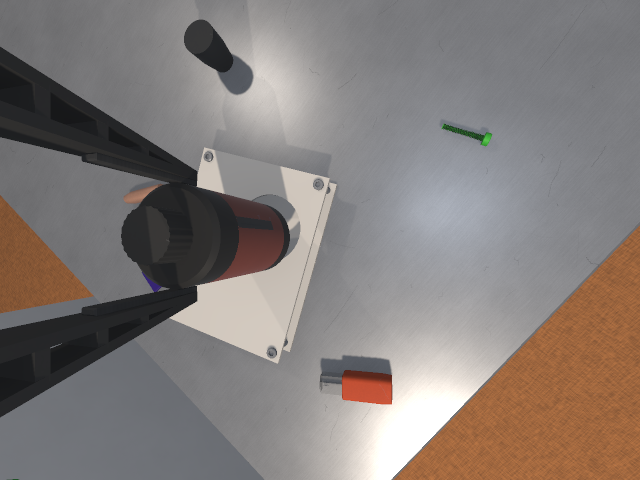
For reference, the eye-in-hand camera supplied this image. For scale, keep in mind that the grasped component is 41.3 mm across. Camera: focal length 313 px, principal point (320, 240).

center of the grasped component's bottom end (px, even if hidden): (259, 237)
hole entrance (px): (268, 228)
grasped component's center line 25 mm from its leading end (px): (239, 237)
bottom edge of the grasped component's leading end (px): (258, 267)
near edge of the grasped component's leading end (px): (287, 239)
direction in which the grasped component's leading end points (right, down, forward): [0.26, 0.00, 0.97]
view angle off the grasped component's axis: 26°
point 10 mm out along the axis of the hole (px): (261, 227)
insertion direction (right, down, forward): [0.26, 0.00, 0.97]
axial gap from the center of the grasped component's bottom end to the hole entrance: 7 mm
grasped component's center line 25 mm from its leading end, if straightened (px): (239, 237)
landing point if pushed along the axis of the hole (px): (264, 237)
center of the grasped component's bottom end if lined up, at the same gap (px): (263, 227)

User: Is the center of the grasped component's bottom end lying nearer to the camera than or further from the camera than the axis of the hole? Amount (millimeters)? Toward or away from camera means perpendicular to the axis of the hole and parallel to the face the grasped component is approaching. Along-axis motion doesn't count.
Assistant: 2 mm further

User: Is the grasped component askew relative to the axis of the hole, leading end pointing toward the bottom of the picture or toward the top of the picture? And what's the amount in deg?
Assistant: 0°
